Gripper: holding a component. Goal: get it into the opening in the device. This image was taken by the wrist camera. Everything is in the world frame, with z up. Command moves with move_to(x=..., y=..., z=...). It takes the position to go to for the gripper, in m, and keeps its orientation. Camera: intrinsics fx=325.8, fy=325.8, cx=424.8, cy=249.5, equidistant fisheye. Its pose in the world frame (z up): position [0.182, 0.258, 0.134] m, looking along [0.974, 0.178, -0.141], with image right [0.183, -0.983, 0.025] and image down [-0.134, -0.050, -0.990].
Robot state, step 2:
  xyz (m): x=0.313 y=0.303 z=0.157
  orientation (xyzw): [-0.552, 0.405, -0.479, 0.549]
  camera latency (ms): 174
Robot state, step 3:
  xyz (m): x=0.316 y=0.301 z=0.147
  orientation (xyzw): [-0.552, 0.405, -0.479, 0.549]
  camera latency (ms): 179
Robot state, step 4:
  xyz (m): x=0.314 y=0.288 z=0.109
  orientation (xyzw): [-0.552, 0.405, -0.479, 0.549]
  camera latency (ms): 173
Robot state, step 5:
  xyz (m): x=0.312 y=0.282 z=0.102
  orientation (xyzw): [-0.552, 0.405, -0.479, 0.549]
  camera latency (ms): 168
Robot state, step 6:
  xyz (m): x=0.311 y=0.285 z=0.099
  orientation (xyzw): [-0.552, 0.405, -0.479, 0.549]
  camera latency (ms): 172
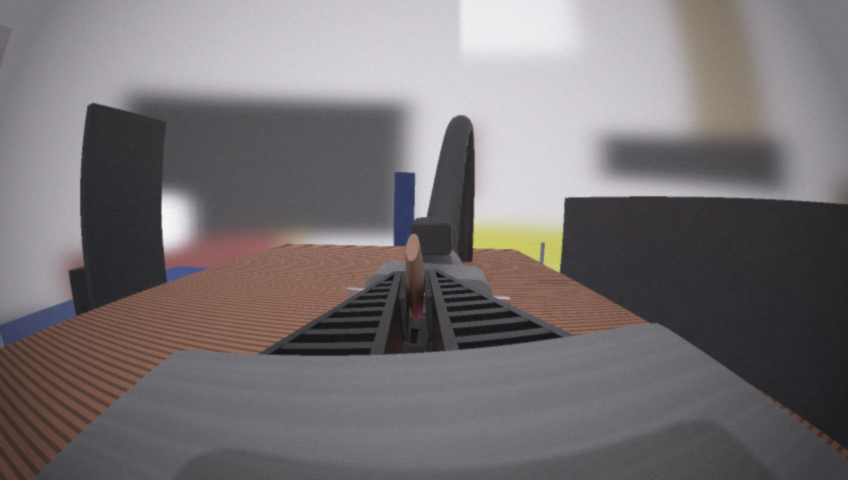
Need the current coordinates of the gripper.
x=0.311 y=0.285 z=0.099
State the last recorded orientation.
[-0.552, 0.405, -0.479, 0.549]
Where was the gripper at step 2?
x=0.313 y=0.303 z=0.157
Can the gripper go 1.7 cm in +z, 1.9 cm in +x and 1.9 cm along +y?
move_to(x=0.330, y=0.304, z=0.116)
